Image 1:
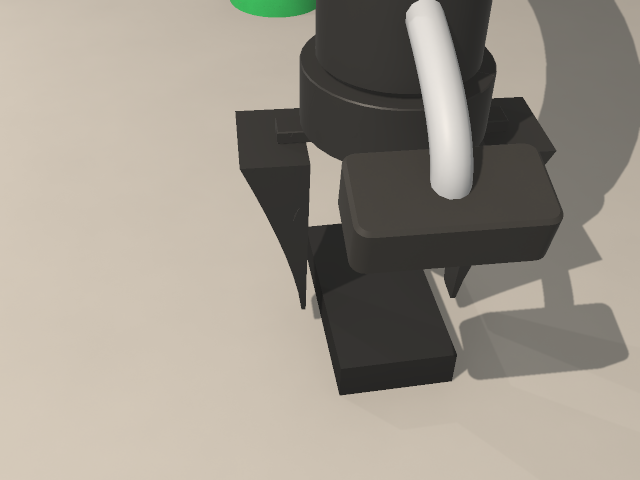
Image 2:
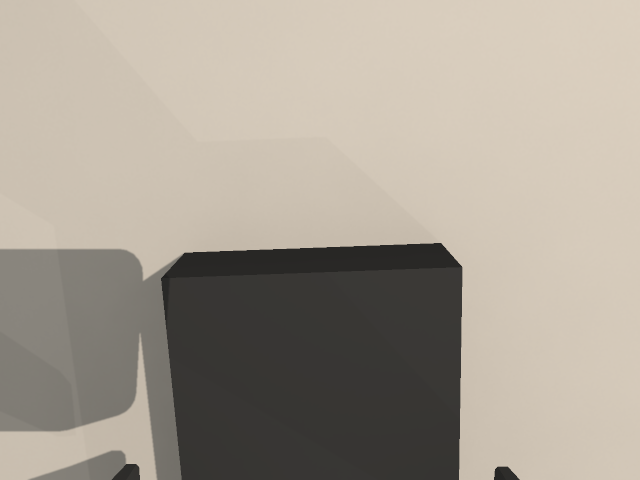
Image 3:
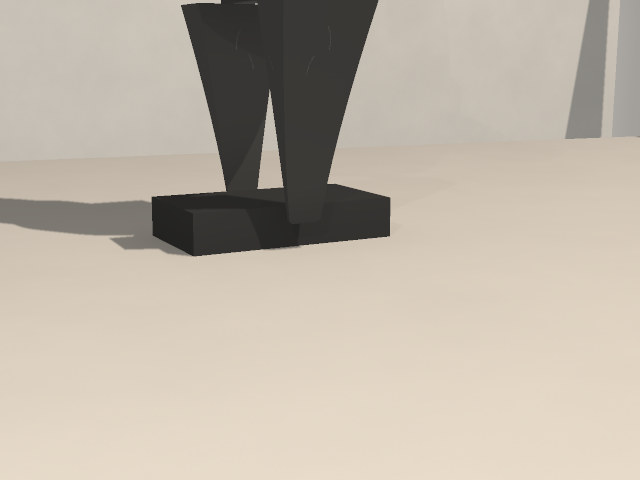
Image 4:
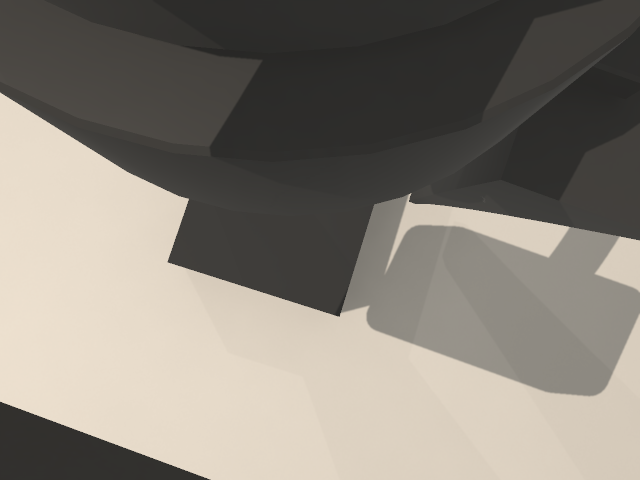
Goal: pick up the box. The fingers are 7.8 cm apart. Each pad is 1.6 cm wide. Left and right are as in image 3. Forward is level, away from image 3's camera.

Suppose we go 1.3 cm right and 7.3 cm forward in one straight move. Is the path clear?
No
